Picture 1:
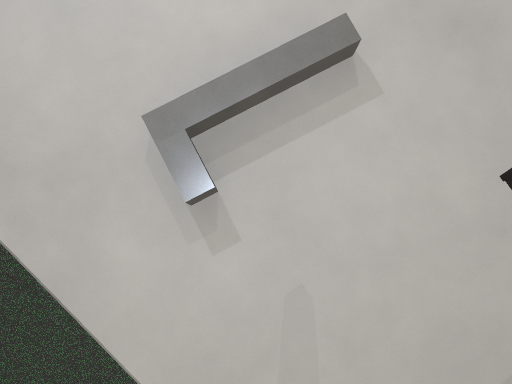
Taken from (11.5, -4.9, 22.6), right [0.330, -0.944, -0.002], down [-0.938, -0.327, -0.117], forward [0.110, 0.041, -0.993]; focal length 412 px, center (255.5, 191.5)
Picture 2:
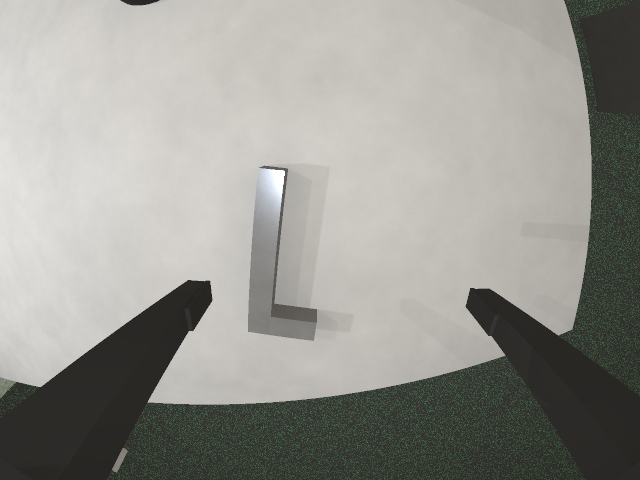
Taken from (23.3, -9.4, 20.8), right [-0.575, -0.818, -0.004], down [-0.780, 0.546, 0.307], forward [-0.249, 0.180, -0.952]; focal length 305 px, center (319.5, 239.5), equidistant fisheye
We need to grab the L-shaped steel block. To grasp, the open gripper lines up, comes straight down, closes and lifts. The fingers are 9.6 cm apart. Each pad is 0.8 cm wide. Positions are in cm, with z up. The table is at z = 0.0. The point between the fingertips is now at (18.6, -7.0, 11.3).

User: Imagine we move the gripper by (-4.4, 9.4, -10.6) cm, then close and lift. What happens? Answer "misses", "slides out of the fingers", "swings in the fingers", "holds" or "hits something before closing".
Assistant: slides out of the fingers

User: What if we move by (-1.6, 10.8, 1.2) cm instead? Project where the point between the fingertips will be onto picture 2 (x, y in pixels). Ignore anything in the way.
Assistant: (176, 433)

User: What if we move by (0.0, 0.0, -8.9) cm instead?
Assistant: (334, 228)

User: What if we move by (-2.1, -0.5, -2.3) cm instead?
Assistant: (376, 300)

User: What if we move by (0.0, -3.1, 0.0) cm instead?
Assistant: (420, 248)
